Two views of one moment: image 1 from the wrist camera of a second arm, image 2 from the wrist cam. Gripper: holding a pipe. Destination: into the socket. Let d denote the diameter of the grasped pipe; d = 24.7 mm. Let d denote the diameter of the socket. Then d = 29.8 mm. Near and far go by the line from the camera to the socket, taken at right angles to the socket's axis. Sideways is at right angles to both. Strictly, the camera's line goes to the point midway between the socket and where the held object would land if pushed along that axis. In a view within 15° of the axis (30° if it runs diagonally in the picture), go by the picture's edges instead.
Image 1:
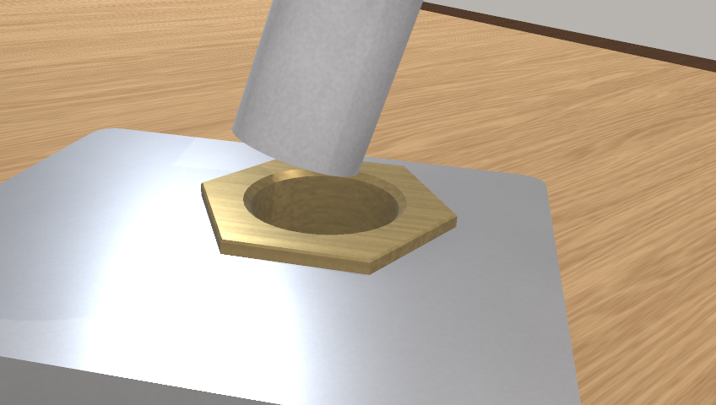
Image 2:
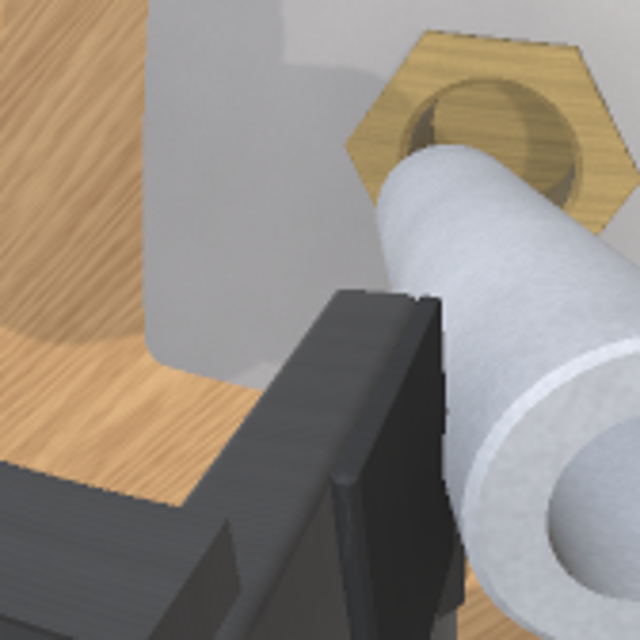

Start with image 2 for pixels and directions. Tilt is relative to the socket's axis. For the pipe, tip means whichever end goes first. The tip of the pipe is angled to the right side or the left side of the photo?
It is angled to the left side.
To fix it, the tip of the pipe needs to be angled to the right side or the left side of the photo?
It needs to be angled to the right side.
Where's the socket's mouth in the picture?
(489, 166)
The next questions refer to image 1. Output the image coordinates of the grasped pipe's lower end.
(296, 149)
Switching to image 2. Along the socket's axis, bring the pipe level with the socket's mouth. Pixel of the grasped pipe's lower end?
(462, 194)
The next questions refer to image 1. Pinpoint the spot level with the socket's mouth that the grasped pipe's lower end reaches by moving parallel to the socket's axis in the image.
(295, 206)
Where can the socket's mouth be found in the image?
(325, 197)
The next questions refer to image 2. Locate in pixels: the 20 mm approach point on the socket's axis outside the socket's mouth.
(472, 202)
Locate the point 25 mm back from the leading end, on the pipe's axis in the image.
(470, 246)
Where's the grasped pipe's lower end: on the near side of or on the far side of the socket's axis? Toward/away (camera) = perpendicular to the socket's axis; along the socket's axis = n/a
far side
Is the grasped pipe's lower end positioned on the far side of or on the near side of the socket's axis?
far side
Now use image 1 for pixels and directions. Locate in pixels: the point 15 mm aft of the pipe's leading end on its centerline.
(323, 73)
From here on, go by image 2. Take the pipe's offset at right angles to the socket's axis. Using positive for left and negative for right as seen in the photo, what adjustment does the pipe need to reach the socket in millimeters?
-2.2 mm
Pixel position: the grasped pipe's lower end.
(450, 216)
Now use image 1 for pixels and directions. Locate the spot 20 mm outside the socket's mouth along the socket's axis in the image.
(328, 100)
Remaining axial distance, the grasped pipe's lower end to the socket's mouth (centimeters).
1.18 cm
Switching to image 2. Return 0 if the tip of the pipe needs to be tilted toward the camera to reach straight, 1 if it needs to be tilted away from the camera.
0
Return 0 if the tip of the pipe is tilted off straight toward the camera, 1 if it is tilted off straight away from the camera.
1
